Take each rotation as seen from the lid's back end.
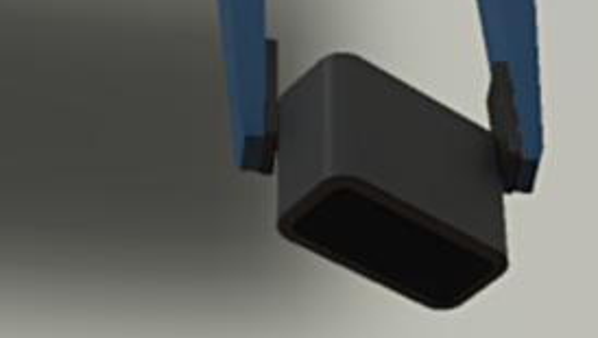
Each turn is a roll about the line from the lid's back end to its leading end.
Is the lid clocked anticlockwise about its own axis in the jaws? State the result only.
yes
